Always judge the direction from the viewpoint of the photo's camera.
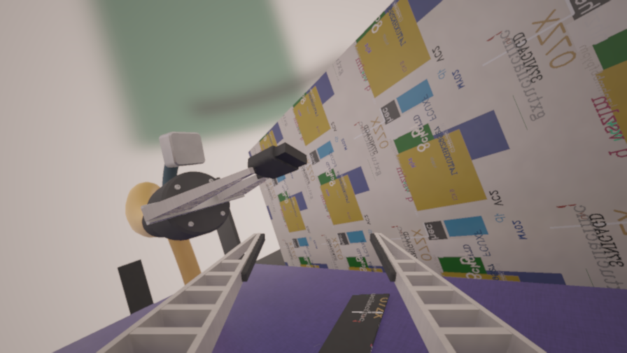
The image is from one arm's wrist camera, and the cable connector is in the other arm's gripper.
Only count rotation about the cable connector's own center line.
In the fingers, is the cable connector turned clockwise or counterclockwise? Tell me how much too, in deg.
Clockwise, 27°

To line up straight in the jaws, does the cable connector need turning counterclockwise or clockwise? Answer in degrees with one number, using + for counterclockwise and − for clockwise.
+27
